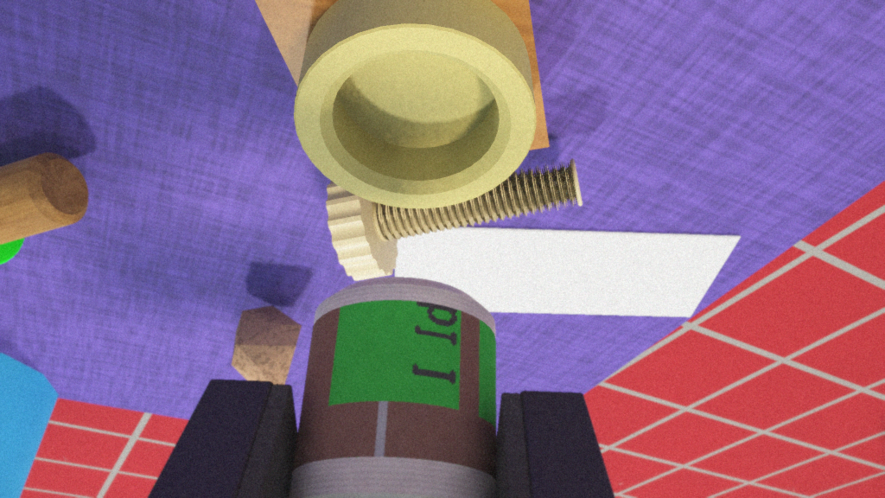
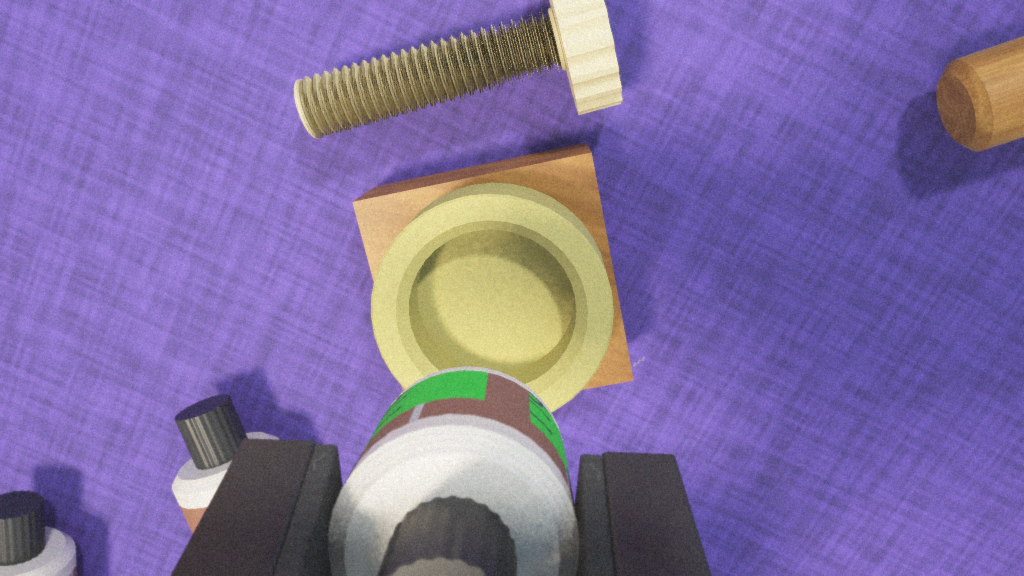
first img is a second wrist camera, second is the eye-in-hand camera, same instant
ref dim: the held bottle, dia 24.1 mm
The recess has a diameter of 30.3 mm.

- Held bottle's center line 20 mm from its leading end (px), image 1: [396, 462]
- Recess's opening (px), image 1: [415, 130]
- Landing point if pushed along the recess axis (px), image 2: [492, 343]
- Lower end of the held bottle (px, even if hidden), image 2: [469, 454]
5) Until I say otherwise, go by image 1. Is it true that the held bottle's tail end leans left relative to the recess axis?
Yes
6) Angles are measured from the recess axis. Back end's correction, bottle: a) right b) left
a
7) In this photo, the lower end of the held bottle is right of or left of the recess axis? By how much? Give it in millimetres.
Left, 1 mm
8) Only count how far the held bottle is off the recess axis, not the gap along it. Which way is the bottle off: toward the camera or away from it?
Toward the camera, 5 mm.
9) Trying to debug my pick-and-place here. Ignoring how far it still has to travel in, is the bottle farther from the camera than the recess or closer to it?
Closer
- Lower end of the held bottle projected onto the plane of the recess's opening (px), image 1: [413, 107]
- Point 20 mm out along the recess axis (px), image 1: [413, 214]
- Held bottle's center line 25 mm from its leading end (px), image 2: [454, 544]
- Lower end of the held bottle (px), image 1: [406, 311]
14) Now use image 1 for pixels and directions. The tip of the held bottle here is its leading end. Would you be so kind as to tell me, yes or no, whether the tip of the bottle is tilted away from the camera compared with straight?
No
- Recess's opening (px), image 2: [491, 315]
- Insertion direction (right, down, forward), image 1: [-0.01, -0.78, 0.62]
